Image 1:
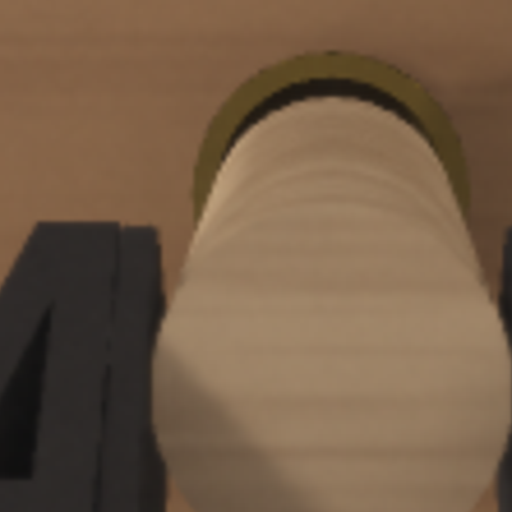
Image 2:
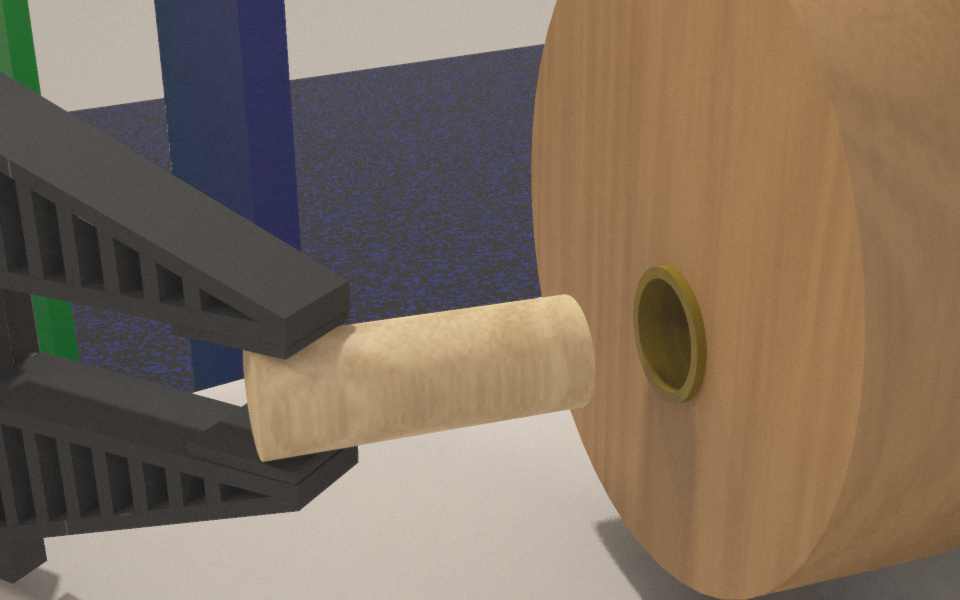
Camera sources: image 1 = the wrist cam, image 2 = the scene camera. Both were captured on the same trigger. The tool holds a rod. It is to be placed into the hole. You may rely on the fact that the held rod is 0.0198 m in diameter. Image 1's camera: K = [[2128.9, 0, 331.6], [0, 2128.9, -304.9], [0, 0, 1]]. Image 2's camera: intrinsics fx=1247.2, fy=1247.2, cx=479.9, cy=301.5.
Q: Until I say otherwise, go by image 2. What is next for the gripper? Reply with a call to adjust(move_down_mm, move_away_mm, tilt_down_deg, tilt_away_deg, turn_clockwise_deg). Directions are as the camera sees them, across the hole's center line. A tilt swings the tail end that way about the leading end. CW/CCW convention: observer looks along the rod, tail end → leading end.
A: adjust(-0.2, 0.2, 0, 0, 0)
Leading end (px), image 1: [332, 222]
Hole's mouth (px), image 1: [331, 194]
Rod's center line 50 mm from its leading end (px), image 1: [332, 367]
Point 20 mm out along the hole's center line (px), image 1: [330, 230]
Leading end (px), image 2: [572, 350]
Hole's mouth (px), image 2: [663, 335]
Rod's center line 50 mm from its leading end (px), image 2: [285, 395]
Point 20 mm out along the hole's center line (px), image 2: [559, 351]
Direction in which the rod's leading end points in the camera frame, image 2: [0.95, -0.13, 0.30]
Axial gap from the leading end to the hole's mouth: 17.7 mm
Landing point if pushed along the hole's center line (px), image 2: [664, 336]
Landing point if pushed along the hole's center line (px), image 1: [332, 190]
